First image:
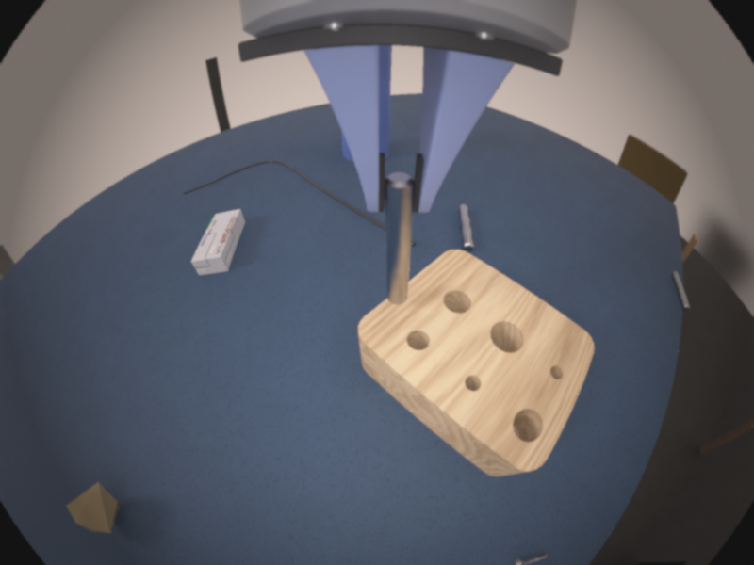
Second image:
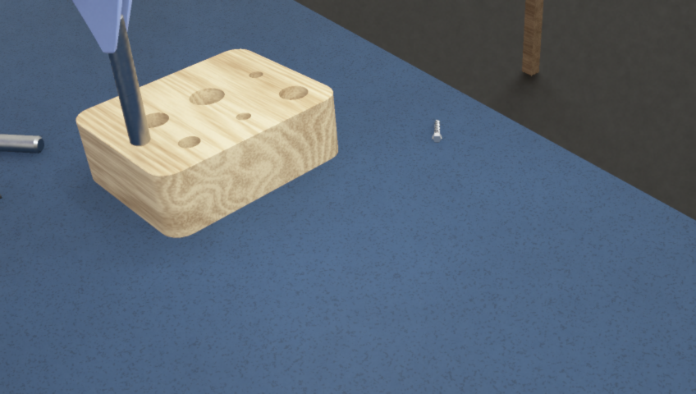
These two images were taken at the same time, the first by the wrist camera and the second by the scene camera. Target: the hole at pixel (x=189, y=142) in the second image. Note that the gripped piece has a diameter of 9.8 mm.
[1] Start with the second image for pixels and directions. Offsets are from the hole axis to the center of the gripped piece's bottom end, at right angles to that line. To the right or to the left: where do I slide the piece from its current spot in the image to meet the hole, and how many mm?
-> To the right, 22.1 mm

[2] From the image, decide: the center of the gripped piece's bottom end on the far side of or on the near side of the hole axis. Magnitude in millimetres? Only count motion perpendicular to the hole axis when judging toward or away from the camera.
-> 2.4 mm to the near side

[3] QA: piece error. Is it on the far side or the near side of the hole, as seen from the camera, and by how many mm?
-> Near side, 2.4 mm

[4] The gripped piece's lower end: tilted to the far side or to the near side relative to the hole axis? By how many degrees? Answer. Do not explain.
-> 2° to the far side

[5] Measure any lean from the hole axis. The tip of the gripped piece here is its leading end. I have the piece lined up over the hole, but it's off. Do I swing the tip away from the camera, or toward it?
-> Toward the camera.
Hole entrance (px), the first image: (418, 340)
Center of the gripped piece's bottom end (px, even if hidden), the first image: (397, 298)
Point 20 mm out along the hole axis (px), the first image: (424, 315)
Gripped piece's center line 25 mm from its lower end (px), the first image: (398, 262)
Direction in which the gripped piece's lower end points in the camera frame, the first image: [0.04, 0.65, 0.76]
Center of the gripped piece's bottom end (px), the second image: (140, 142)
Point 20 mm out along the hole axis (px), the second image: (181, 105)
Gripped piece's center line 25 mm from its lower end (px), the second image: (129, 96)
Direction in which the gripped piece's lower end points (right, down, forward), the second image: [0.05, 0.80, 0.60]
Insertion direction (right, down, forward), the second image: [0.07, 0.82, 0.57]
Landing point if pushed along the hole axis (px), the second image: (143, 154)
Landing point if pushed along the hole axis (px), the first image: (396, 306)
